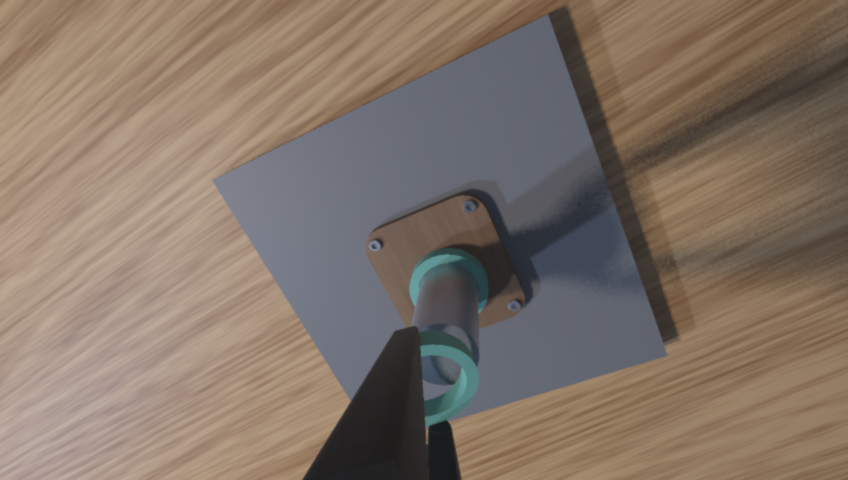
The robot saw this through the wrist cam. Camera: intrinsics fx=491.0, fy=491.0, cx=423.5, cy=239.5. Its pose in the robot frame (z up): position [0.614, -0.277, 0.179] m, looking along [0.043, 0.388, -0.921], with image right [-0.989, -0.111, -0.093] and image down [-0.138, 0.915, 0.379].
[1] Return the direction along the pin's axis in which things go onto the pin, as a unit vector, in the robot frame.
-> [0.00, 0.00, -1.00]
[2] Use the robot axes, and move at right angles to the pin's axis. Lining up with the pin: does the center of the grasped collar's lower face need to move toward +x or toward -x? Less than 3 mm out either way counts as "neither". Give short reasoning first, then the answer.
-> Move to the right ≈ 5.2 mm, along [-1.00, -0.02, 0.00]
Move away from the viewer ≈ -2.3 mm, along [-0.02, 1.00, 0.00]
x: 5.2 × -1.0 + -2.3 × -0.02 = -5.2 mm
Answer: -x
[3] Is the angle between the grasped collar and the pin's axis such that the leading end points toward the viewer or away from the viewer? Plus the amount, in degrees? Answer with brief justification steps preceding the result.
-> Leading end at x=423, y=371
10 mm back along its center line: x=429, y=395
If it were straight, that would be at x=420, y=393
The difference has a component of 1.6 px away from the viewer
At about 2.78 px/mm, that's 1.6 / 2.78 = 0.6 mm
Its tail end leans asin(0.6 / 10) = 3° that way, so its leading end points toward the viewer
Answer: 3 deg toward
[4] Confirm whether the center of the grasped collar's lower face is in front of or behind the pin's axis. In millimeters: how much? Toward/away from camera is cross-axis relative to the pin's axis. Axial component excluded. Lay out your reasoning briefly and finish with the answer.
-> Leading end at x=423, y=371, pin at x=442, y=355
Gap along the axis ≈ 6.3 mm
Pushed straight on, it lands at x=425, y=359
Its miss has a component of 6.1 px away from the viewer
Scale that way ≈ 2.62 px/mm
Offset = 6.1 / 2.62 = 2.3 mm
Answer: 2.3 mm behind
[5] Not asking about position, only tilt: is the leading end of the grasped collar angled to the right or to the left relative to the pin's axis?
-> Left
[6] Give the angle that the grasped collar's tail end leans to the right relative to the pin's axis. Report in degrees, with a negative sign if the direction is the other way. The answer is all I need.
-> 15
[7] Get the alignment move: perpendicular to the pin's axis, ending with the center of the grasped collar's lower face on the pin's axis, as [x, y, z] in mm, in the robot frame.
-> [-5.2, -2.4, 0.0]
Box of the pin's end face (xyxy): [405, 323, 479, 385]
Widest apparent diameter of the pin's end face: 74 px
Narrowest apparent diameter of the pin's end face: 61 px
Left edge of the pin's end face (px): x=405, y=350
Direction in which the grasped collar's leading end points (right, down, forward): [-0.16, -0.45, 0.88]
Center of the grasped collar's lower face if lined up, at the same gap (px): x=441, y=367
